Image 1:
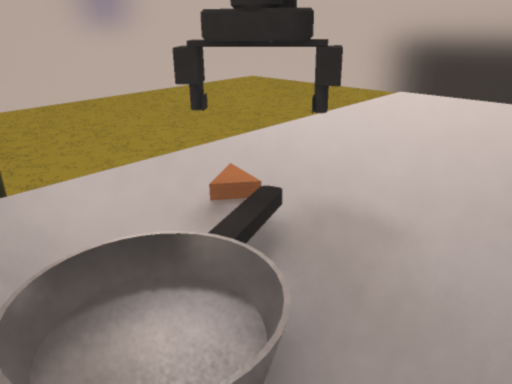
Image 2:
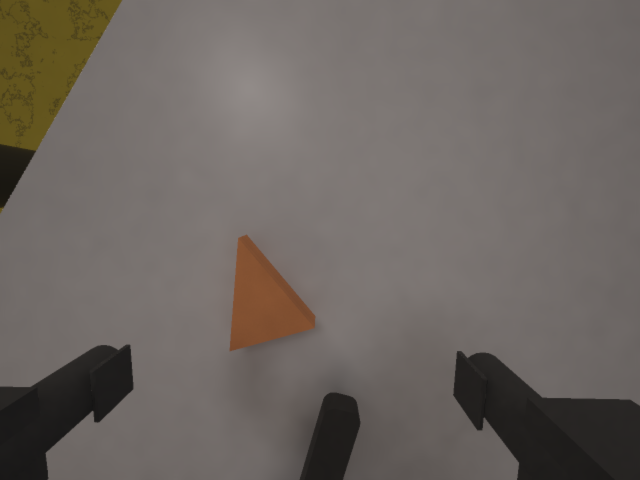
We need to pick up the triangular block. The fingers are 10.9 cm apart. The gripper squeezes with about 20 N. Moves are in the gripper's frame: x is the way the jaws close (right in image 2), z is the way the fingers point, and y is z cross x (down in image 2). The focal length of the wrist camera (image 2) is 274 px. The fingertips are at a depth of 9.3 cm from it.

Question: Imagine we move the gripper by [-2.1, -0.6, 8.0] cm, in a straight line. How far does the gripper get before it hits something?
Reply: All the way
